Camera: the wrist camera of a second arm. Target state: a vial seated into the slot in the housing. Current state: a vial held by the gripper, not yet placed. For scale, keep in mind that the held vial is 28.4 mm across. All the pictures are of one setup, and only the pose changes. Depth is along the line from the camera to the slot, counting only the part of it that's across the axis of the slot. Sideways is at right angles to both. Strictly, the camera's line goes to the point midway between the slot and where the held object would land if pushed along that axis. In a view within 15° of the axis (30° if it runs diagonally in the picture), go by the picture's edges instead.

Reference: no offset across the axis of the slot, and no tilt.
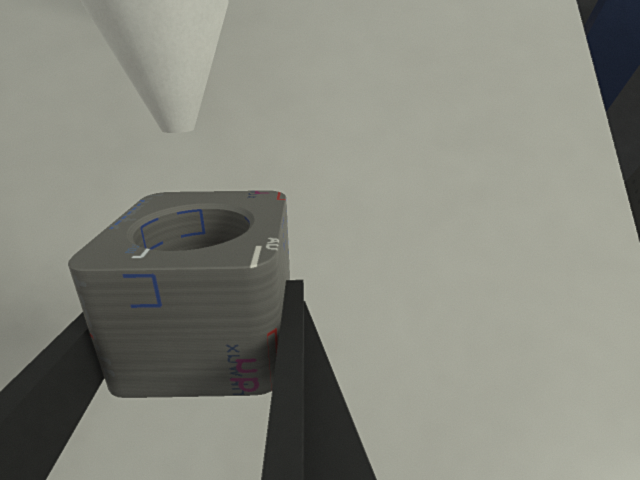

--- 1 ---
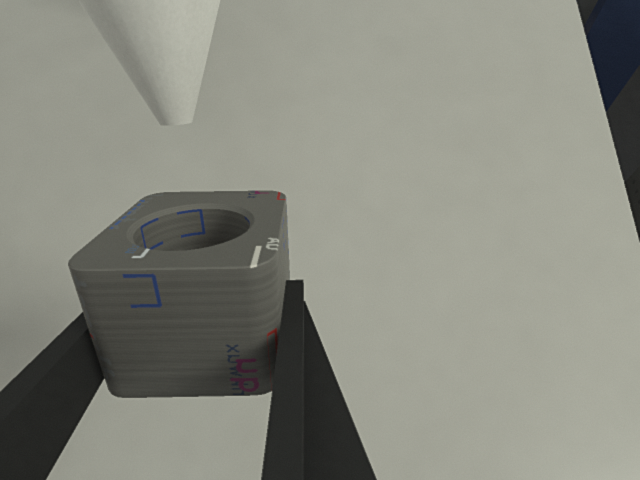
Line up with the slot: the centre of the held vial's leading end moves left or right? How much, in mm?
right, 0.1 mm
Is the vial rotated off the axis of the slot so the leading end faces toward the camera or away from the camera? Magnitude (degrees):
toward, 2°

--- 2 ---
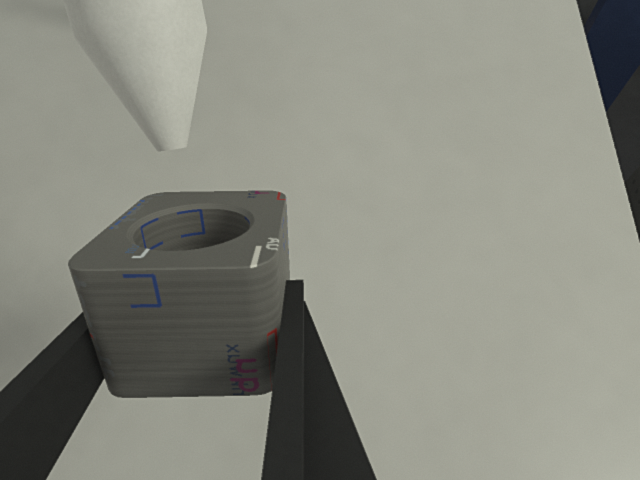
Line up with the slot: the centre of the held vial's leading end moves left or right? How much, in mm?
right, 2.0 mm
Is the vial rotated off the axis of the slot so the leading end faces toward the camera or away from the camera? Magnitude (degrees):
toward, 8°

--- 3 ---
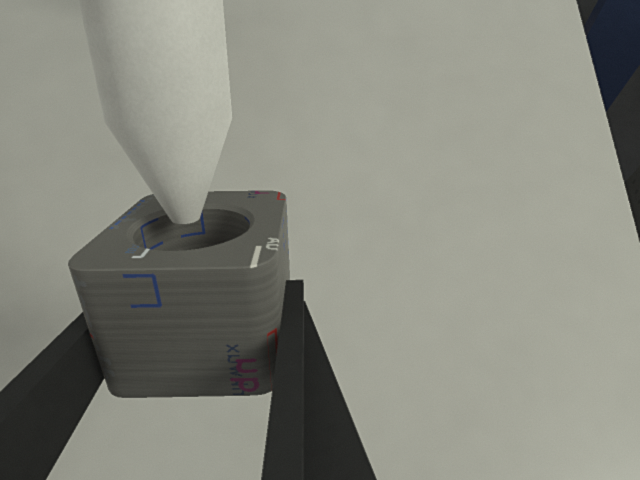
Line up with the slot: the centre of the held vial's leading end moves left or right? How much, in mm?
right, 1.6 mm

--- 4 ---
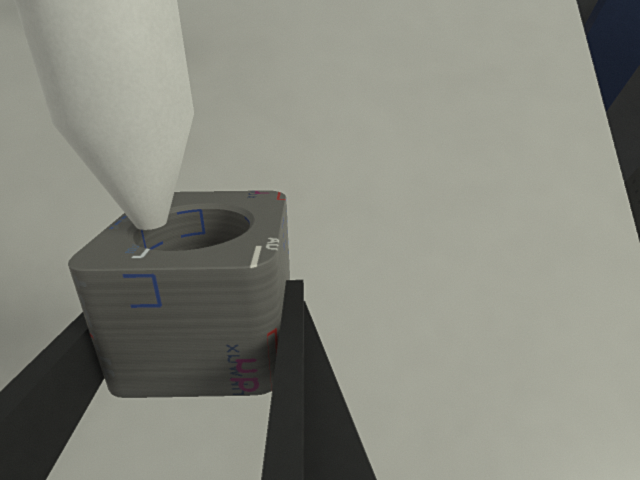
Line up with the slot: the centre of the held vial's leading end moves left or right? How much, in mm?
right, 9.7 mm
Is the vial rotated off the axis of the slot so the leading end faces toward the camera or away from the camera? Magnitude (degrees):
0°

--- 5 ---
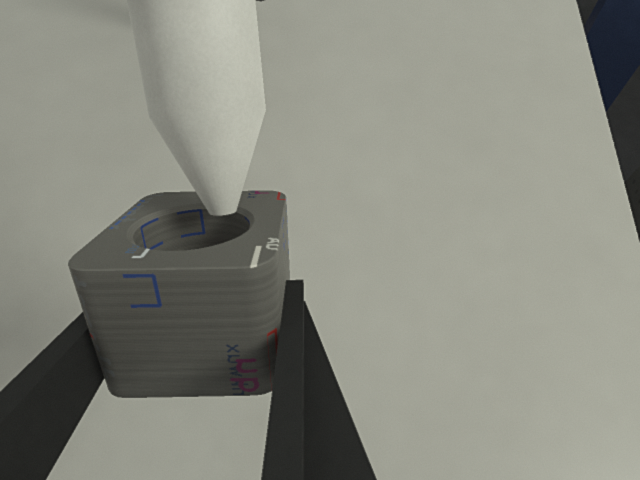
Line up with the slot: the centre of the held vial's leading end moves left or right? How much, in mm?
left, 8.1 mm
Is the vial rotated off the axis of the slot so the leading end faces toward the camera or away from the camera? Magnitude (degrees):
toward, 7°

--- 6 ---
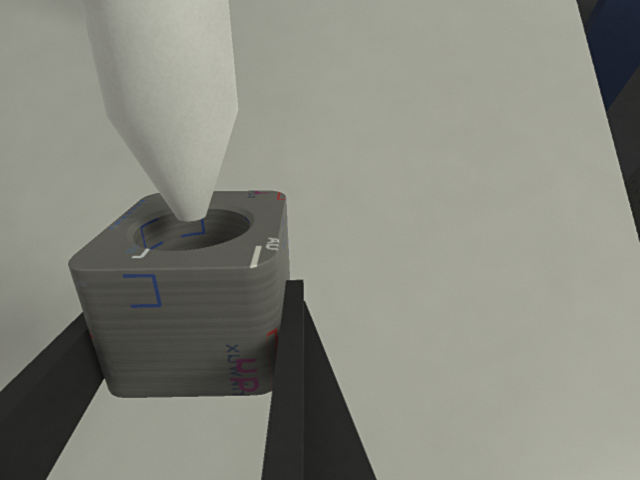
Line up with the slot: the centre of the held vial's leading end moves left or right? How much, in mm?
0.0 mm
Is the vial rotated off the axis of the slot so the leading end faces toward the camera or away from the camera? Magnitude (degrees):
0°

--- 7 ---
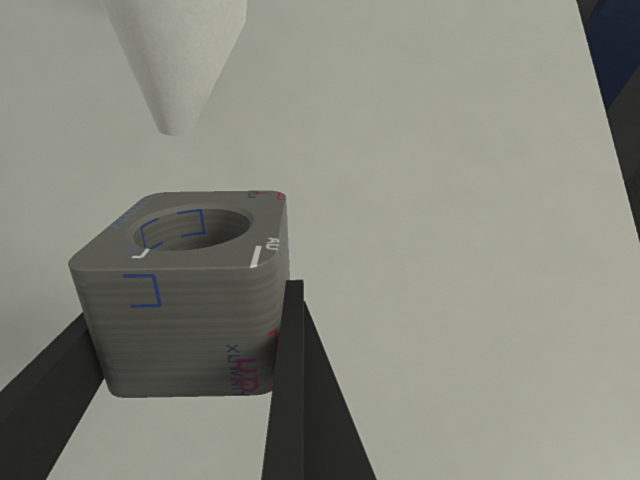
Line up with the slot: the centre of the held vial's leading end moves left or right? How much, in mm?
right, 0.9 mm
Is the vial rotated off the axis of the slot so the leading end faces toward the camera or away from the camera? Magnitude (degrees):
away, 7°
